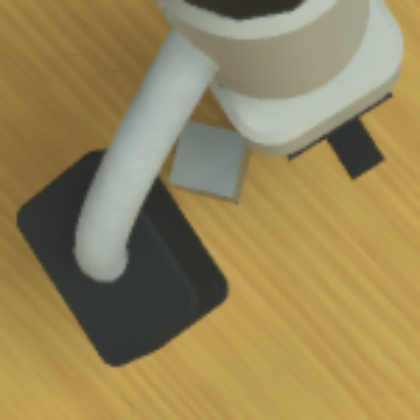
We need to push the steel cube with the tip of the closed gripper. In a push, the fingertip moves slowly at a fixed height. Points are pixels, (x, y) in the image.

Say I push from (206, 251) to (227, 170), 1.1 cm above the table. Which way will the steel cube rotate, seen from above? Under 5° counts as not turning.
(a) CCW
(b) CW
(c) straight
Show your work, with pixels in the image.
In the image, it goes mostly up.
The center of mass is at (212, 162).
The push's line passes right of the center of mass.
Pushing up, right of the center of mass, turns it counterclockwise.
Answer: a
